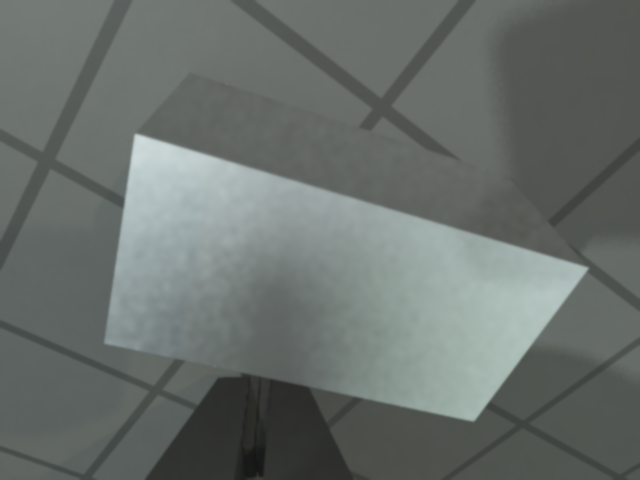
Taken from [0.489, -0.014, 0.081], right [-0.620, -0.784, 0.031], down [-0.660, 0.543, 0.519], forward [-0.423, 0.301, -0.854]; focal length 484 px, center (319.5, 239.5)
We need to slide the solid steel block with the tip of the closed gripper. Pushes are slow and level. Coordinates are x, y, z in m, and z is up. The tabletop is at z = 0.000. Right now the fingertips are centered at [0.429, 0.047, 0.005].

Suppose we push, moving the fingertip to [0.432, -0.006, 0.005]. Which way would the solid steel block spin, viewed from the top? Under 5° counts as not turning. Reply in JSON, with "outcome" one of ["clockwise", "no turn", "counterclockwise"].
{"outcome": "counterclockwise"}
